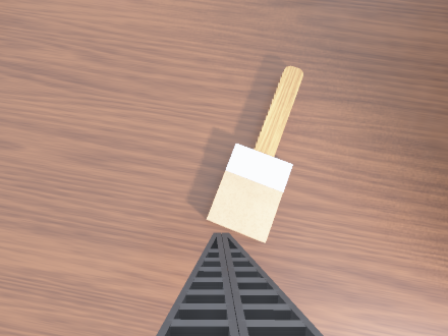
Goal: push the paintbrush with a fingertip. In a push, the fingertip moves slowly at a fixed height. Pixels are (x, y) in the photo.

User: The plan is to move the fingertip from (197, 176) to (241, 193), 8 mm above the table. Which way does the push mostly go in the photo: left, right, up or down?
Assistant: right

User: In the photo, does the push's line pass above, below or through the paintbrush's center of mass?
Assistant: Below it

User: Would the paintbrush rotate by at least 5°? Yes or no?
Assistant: Yes
